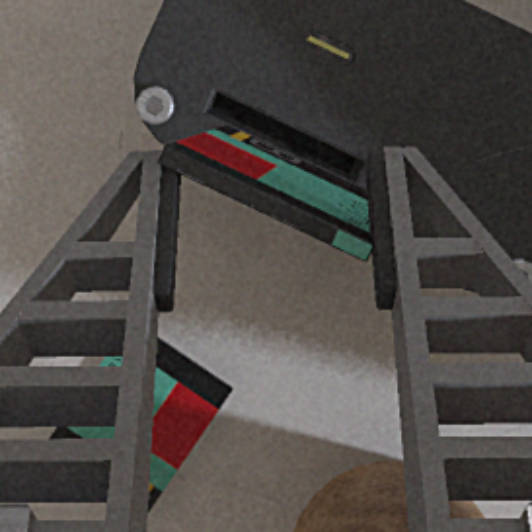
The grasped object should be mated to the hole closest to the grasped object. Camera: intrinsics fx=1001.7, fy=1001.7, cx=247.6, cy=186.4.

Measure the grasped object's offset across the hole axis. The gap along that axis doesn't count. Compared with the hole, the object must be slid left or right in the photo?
Left
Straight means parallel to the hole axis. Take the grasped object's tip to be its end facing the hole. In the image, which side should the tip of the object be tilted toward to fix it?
Left
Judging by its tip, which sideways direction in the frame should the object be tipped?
Left
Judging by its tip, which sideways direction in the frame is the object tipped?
Right
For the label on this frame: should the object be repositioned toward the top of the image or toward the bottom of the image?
Top
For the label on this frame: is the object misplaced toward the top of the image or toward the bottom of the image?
Bottom
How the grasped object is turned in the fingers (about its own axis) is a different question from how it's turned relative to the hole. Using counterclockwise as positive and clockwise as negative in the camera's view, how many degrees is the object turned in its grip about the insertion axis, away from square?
-25°
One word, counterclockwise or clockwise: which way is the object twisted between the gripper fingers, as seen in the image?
clockwise
